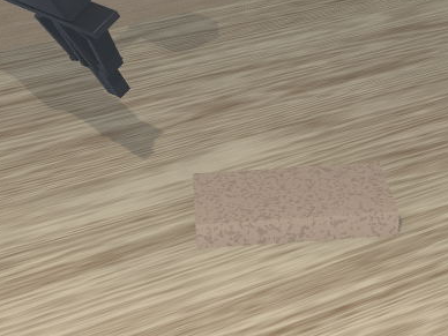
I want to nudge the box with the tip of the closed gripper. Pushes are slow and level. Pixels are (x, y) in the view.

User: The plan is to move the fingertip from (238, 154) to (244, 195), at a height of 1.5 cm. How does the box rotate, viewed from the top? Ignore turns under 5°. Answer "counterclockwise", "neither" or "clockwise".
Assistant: counterclockwise

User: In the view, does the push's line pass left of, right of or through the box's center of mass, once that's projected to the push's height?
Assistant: Left of it

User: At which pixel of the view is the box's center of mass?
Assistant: (292, 203)

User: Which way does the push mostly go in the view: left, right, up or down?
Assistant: down
